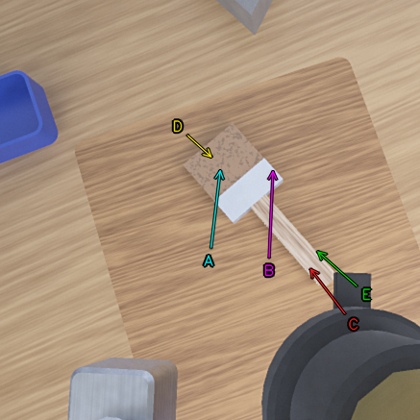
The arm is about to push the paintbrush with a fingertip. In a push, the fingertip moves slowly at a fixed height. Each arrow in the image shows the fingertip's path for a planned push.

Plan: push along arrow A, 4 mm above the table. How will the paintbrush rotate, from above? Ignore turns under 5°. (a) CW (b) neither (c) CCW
a
